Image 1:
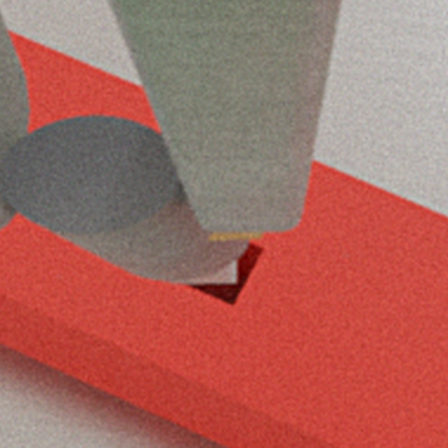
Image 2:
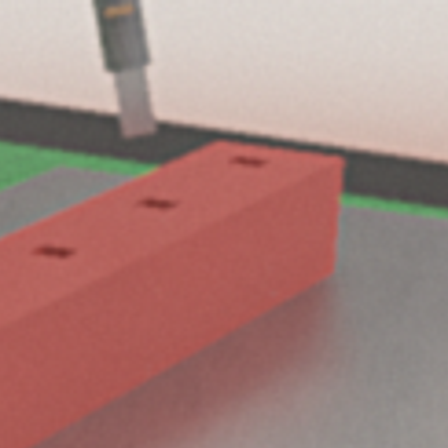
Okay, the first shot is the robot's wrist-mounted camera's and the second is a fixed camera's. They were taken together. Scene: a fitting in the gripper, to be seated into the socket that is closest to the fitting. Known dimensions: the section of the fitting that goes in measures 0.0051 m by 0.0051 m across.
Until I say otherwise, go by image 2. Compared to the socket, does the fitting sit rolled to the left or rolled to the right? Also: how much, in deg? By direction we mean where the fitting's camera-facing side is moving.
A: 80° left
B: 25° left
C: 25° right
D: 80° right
C
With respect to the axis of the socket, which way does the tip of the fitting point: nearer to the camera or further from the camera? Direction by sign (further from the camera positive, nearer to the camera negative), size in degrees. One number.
-5
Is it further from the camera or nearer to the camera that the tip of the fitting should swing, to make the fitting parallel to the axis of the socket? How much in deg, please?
Further, 5°
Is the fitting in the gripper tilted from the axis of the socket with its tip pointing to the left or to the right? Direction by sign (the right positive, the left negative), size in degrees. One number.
13
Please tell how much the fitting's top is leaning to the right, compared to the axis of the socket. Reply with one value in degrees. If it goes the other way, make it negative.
-13
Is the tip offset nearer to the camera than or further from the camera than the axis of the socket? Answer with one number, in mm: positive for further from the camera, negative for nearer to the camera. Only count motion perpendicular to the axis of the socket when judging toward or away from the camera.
-0.5
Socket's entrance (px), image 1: (218, 263)
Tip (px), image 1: (205, 251)
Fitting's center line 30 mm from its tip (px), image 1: (98, 179)
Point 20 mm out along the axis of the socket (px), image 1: (188, 167)
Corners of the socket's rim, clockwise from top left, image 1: (204, 222), (264, 248), (233, 306), (172, 279)
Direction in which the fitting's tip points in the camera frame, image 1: [0.09, 0.17, 0.98]
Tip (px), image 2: (139, 133)
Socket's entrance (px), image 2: (156, 203)
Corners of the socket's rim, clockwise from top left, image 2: (132, 204), (146, 198), (181, 203), (167, 209)
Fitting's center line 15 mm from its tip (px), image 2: (122, 35)
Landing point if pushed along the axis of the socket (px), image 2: (136, 203)
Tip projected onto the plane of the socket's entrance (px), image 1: (221, 299)
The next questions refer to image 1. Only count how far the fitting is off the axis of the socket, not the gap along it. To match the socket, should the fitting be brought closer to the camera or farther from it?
Farther
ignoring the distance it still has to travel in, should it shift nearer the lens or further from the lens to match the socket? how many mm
further from the lens, 3.2 mm
